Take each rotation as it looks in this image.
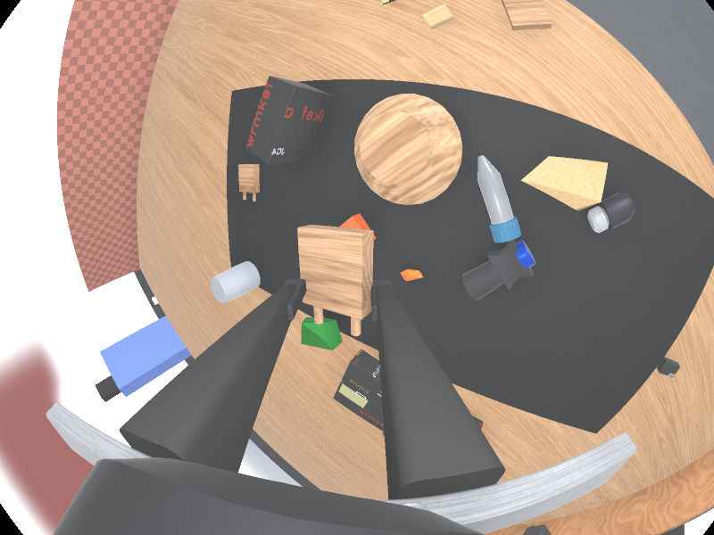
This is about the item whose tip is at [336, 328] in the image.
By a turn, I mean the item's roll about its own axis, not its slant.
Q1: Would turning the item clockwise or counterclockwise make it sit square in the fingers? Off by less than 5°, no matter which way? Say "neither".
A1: Counterclockwise
